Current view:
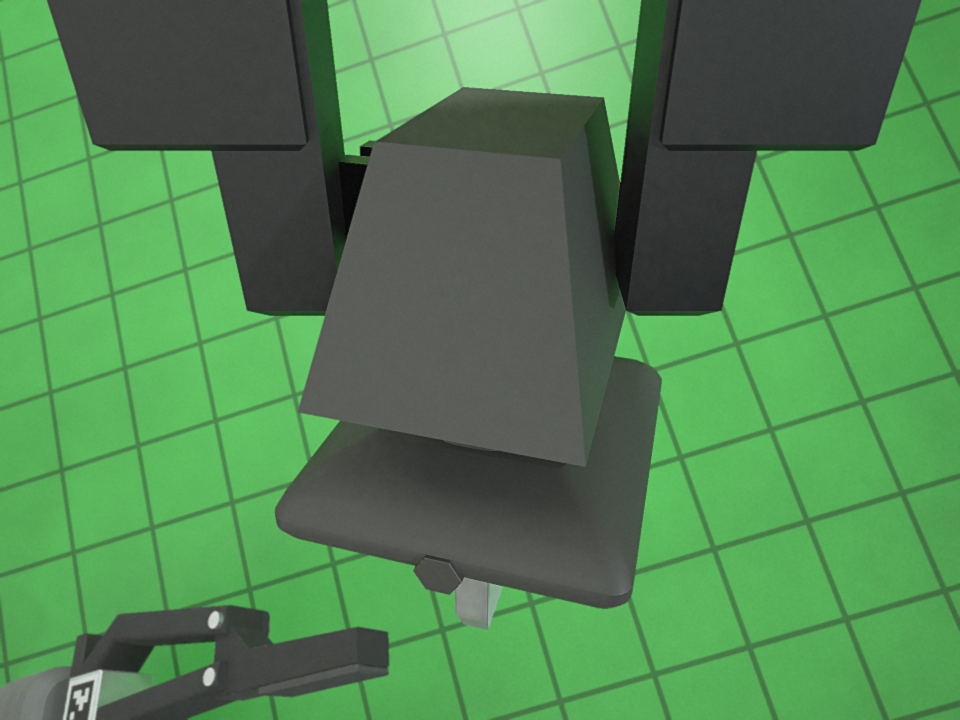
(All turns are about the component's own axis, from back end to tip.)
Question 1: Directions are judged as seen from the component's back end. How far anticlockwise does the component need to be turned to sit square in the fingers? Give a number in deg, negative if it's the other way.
16
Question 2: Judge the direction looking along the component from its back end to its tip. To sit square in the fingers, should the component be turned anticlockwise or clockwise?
Anticlockwise
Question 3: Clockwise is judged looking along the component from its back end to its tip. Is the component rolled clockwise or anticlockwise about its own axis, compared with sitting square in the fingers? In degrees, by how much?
Clockwise, 16 degrees
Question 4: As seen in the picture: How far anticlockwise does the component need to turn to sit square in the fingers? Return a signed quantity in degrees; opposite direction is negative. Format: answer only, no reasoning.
16
